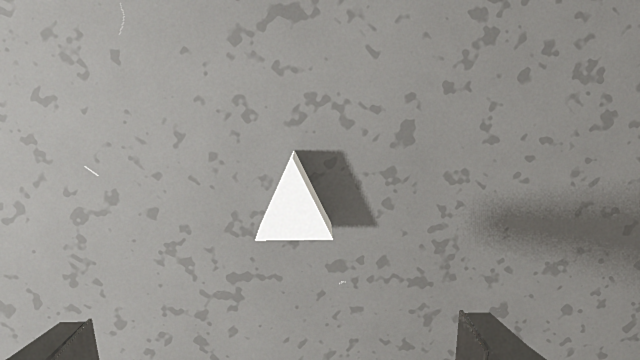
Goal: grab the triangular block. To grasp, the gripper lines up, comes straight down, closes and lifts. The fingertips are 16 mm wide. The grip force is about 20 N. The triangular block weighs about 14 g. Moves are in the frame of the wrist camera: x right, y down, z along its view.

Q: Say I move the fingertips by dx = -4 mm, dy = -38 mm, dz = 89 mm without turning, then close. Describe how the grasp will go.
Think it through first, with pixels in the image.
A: Open fingertips: (193, 186) and (383, 182)
Their height above the table: 16 mm
Way in: clear.
The fingers overlap it by 5 mm from their tips.
Width at the pads: 19 mm
Once gripped, the pads press on it about 25° from head-on.
Weight: about 14 g
Center of mass: (294, 206), 12 mm horizontally from the middle of where it's gripped
The pads can hold that.
Answer: It's held firmly, and lifts cleanly.
